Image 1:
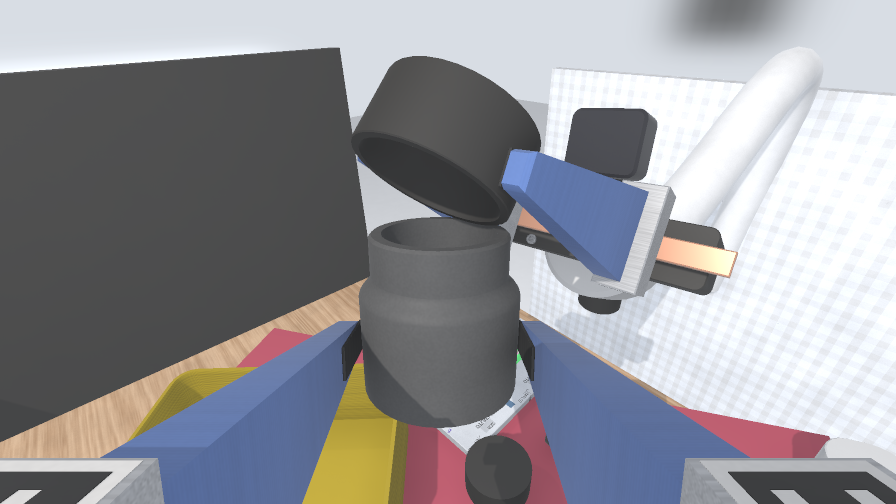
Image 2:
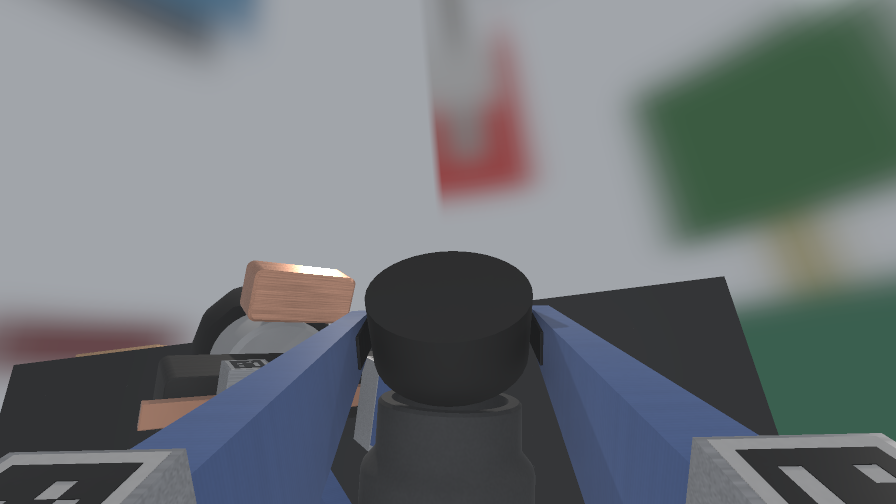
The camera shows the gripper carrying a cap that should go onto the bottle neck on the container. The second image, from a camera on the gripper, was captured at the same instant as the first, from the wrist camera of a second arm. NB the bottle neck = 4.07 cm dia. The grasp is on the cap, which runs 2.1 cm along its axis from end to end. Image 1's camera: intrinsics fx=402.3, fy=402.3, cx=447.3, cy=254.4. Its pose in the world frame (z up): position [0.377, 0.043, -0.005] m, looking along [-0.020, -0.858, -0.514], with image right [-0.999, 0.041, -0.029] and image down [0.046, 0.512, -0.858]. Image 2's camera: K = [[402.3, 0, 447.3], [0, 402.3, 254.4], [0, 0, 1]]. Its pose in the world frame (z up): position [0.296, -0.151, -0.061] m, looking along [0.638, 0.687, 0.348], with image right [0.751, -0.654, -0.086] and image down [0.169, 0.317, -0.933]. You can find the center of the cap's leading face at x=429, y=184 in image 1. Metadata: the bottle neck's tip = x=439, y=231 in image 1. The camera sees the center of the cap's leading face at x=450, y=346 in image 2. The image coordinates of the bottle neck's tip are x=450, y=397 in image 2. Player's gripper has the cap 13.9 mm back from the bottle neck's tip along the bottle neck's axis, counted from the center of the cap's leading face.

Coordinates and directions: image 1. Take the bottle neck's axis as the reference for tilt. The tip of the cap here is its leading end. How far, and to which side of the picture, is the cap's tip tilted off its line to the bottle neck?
26° to the left

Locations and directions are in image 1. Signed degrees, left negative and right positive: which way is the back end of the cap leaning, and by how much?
+26°

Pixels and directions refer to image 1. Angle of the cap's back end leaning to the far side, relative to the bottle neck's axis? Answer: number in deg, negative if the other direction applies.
+27

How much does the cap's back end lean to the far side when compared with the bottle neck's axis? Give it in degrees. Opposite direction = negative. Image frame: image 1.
+27

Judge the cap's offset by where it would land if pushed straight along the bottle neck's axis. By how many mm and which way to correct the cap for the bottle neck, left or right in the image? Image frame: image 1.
3 mm right

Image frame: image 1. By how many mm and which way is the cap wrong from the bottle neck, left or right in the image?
3 mm left

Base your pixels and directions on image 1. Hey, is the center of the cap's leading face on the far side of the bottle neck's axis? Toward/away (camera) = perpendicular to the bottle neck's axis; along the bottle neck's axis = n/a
no

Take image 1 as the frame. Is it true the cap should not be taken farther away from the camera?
No
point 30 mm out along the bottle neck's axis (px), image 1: x=438, y=121
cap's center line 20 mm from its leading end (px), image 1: x=460, y=122
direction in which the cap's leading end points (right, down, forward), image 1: [-0.43, 0.89, -0.16]
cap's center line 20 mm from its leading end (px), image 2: x=448, y=291
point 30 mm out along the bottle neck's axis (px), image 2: x=453, y=292
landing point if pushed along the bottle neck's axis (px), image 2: x=449, y=394
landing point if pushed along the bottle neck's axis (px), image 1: x=429, y=234
